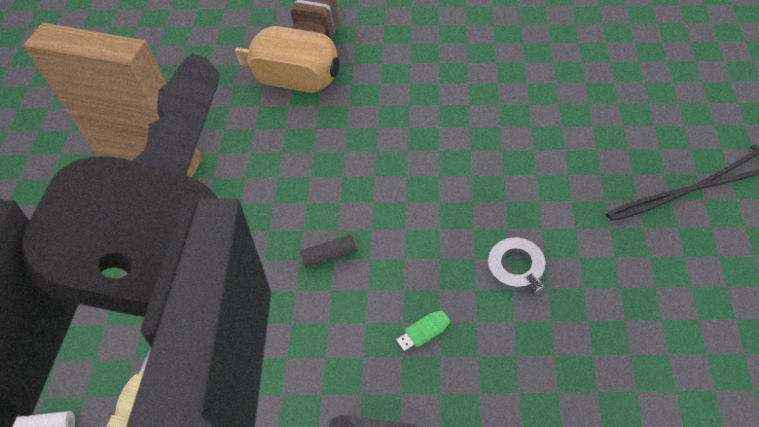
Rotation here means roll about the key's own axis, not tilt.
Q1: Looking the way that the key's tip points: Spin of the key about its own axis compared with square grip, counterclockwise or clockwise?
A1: clockwise
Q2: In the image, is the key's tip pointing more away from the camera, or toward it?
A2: away
